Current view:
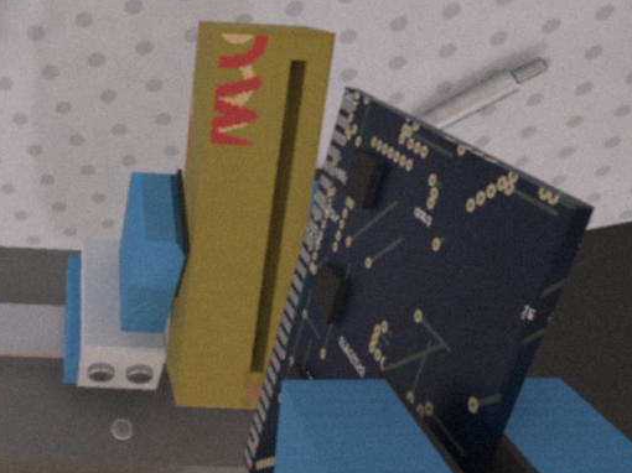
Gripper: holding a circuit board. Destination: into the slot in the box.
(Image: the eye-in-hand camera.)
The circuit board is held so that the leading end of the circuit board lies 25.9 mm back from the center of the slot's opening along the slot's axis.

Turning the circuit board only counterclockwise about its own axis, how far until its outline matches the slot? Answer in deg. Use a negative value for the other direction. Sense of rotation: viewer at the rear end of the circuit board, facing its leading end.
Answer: 6.1
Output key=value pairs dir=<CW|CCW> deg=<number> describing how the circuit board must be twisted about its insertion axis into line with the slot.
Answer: dir=CCW deg=6.1
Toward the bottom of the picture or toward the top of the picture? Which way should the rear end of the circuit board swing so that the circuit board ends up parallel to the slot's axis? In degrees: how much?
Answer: up, 1.9°
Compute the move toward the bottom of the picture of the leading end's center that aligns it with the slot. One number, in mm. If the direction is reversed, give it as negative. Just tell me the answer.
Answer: 0.6
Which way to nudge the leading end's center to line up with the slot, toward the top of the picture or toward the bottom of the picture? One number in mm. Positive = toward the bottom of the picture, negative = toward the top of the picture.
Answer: 0.6
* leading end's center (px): (295, 287)
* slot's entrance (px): (276, 226)
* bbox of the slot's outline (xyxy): [250, 59, 307, 373]
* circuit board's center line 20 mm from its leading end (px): (349, 370)
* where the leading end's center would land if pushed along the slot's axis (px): (249, 222)
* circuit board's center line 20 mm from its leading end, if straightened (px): (350, 364)
